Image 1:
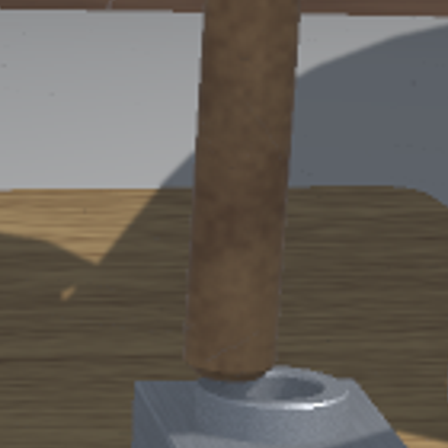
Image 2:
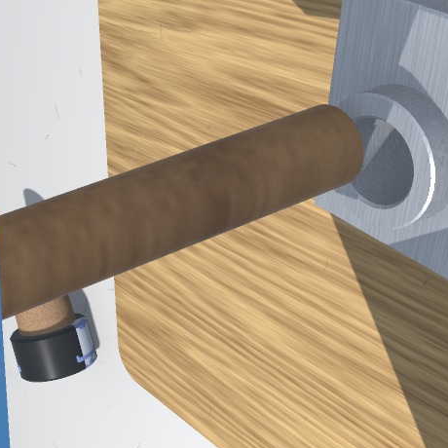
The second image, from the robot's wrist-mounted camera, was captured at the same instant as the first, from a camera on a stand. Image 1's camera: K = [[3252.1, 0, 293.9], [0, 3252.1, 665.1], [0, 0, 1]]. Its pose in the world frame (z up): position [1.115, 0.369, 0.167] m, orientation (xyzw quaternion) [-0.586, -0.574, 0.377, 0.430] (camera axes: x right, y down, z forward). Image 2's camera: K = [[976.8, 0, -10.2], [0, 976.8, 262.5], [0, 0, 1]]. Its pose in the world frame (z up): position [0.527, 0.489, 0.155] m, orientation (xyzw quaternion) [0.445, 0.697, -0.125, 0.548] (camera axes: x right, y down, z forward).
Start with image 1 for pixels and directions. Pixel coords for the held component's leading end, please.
(228, 373)
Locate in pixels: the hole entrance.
(272, 385)
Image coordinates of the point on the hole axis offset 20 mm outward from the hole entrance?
(279, 260)
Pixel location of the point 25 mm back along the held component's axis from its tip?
(238, 215)
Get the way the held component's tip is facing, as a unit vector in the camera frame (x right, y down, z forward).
[-0.07, 0.94, 0.34]
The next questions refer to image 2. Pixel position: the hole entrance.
(374, 162)
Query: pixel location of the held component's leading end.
(338, 142)
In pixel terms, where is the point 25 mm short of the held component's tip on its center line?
(227, 183)
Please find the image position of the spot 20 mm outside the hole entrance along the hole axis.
(284, 196)
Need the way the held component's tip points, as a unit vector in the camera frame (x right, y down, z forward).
[0.87, -0.32, 0.39]
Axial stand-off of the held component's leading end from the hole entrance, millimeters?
2 mm
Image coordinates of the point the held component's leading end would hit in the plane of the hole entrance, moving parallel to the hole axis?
(345, 140)
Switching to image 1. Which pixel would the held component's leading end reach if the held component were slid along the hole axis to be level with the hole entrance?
(227, 382)
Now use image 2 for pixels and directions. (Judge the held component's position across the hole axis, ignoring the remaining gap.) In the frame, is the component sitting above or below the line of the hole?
Above
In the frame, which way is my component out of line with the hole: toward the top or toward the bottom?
top
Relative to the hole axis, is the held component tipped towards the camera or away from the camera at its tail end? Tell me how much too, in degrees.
1.1 degrees towards
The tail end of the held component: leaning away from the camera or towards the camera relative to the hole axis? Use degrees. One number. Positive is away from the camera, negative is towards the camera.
-1.1
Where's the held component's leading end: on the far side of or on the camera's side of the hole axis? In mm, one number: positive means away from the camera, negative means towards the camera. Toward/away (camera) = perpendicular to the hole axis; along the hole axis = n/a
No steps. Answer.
4
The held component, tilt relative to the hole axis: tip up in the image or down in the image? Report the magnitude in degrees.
0.4 degrees up
